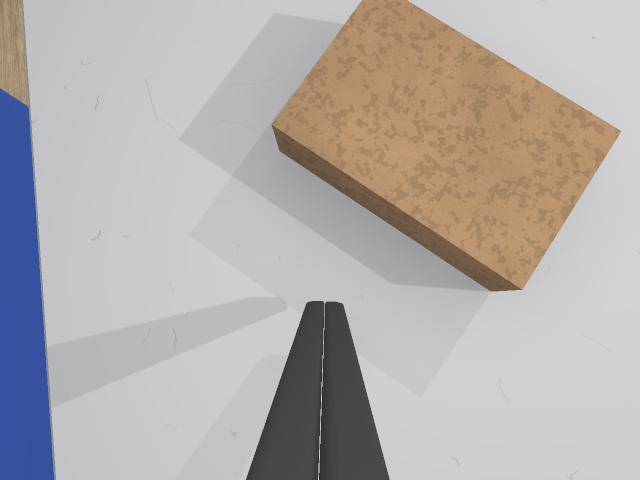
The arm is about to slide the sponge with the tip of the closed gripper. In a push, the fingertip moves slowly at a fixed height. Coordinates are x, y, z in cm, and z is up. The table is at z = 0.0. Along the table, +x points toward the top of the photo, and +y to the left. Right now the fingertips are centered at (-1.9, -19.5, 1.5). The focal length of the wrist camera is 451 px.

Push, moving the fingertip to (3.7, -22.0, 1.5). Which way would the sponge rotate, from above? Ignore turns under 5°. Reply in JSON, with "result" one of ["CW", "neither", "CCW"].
{"result": "CW"}

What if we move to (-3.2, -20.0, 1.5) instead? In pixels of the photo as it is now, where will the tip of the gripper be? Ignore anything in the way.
(339, 341)

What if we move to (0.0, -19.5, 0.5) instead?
(324, 259)

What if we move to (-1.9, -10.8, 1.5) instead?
(95, 305)

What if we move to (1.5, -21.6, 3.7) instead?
(387, 207)
